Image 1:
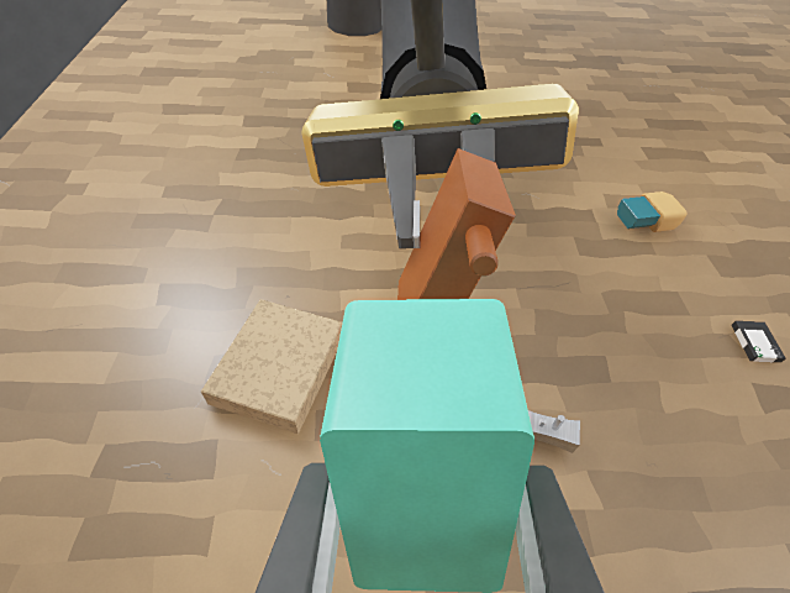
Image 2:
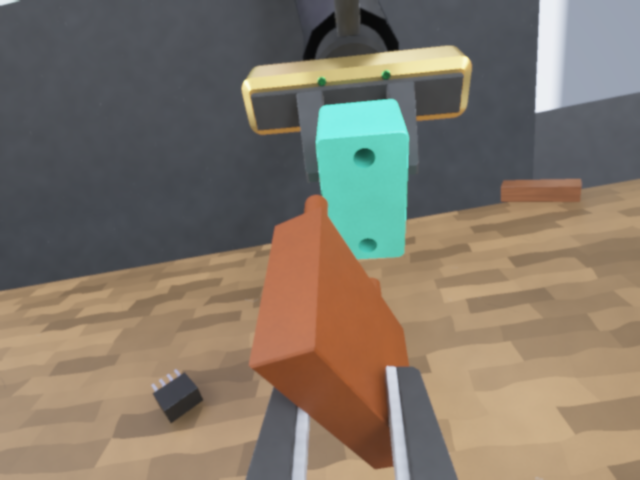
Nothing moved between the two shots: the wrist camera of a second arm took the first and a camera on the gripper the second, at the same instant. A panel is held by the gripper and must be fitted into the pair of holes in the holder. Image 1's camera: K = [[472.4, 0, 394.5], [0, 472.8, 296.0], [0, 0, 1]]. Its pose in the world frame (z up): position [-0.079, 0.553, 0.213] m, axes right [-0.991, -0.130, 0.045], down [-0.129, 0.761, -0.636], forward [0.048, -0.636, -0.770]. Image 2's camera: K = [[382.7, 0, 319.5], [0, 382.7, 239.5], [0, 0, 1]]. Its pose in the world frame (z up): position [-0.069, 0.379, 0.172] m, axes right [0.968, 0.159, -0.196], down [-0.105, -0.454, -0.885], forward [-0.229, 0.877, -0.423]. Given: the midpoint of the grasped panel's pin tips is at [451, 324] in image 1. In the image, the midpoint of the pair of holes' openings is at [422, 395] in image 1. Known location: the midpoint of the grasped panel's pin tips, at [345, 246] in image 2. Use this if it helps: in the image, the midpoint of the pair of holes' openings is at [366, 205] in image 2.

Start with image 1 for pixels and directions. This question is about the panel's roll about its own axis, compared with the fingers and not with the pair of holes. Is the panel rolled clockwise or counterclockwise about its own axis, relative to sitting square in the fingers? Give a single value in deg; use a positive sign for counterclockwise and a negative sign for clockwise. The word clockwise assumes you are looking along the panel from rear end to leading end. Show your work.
Across its leading end, its midline runs from [440, 320] to [463, 327]
Square in the fingers, that would run from [439, 324] to [464, 323]
So it's rolled about 25° counterclockwise
So: 25
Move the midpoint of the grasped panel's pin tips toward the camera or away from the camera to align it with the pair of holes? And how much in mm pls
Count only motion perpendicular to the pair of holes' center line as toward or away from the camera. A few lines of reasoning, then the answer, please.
Image 1: leading end at [451, 324], pair of holes at [422, 395]
Image 2: leading end at [345, 246], pair of holes at [366, 205]
Let g be the gap along the axis, d the offset away from image 1's camera, and s the offset to the right in image 1
s ≈ 7.4 mm
In image 1 it looks 17.5 mm out along the axis: 0.76 g - 0.65 d + 0.03 s = 17.5
In image 2 it looks 11.8 mm out along the axis: 0.56 g + 0.83 d - 0.07 s = 11.8
Solving: g = 22.5 mm, d = -0.3 mm
So: Away, 0.3 mm
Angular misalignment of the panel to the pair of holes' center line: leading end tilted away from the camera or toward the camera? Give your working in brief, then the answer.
Leading end at [451, 324]
50 mm back along its center line: [443, 230]
If it were straight, that would be at [443, 225]
The difference has a component of 5.3 px away from the camera
At about 2.63 px/mm, that's 5.3 / 2.63 = 2.0 mm
Its rear end leans asin(2.0 / 50) = 2° that way, so its leading end points toward the camera
So: Toward
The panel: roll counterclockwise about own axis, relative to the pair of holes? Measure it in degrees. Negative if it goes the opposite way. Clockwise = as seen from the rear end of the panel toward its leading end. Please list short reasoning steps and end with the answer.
Across its leading end, its midline runs from [440, 320] to [463, 327]
Matched to the pair of holes, that would run from [439, 324] to [464, 323]
So it's rolled about 23° counterclockwise
So: 23
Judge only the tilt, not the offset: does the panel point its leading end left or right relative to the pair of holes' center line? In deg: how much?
0°
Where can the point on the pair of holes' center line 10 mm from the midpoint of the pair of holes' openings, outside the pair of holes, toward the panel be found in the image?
[422, 361]
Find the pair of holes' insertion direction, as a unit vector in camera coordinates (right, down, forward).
[-0.04, 0.61, -0.79]
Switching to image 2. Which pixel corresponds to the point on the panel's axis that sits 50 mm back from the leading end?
[350, 408]
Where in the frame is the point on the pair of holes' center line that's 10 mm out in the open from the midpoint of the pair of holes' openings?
[367, 222]
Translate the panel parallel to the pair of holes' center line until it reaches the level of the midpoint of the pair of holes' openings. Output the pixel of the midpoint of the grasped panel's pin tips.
[345, 205]
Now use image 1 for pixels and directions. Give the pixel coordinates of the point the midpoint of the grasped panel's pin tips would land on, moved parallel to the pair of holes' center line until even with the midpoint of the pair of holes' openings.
[457, 393]
